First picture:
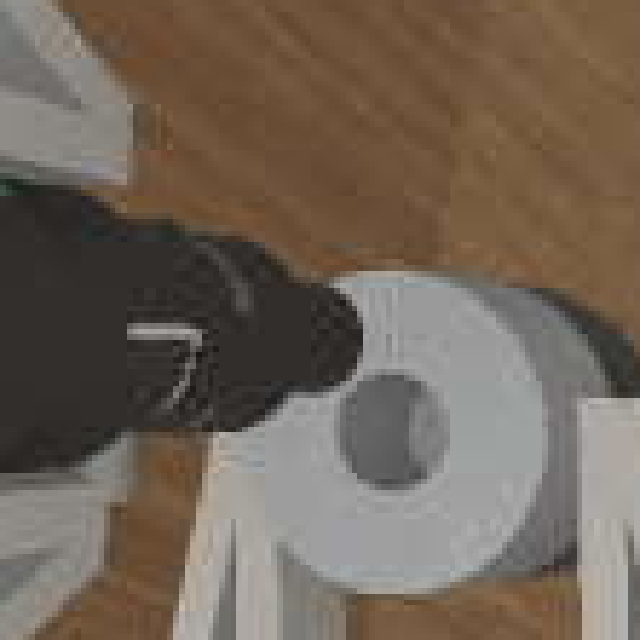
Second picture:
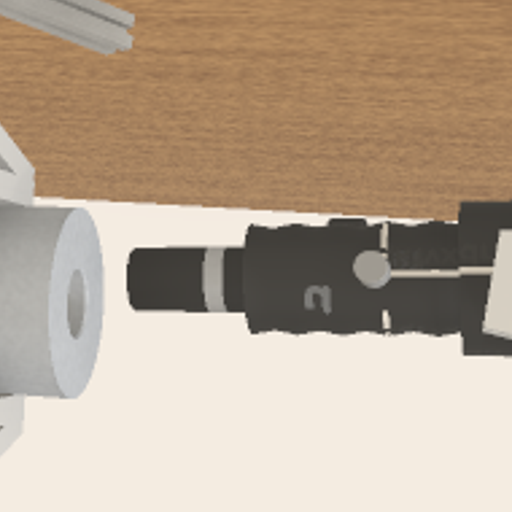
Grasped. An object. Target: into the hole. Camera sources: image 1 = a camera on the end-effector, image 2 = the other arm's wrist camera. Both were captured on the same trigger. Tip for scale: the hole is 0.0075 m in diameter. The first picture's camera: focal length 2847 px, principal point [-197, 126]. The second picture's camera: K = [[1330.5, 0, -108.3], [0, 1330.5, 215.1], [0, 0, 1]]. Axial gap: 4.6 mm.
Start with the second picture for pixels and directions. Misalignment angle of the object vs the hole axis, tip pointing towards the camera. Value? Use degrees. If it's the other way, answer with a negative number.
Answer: 0
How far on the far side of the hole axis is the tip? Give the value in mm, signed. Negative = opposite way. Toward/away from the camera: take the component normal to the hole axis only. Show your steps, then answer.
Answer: The second picture: tip at [134, 279], hole at [78, 302]
The first picture: tip at [314, 338], hole at [388, 431]
Let g be the gap along the axis, d the offset away from the second picture's camera, and s the offset downward in the second picture
s ≈ -2.9 mm
In the second picture it looks 6.1 mm out along the axis: 0.96 g + 0.28 d = 6.1
In the first picture it looks -6.0 mm across the axis (down is positive): -1.0 d - 0.01 s = -6.0
Solving: g = 4.6 mm, d = 6.0 mm
=> 6.0
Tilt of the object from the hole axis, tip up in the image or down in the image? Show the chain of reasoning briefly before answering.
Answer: Tip at [134, 279]
30 mm back along its center line: [421, 278]
If it were straight, that would be at [421, 292]
The difference has a component of 13.6 px up in the image
At about 9.73 px/mm, that's 13.6 / 9.73 = 1.4 mm
Its rear end leans asin(1.4 / 30) = 3° that way, so its tip points down in the image
=> down
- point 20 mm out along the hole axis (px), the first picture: [258, 432]
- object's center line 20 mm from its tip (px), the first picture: [162, 331]
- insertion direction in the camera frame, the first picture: [0.55, 0.09, 0.83]
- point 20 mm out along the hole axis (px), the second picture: [265, 312]
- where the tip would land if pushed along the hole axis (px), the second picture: [94, 277]
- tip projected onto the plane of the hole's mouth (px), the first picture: [342, 339]
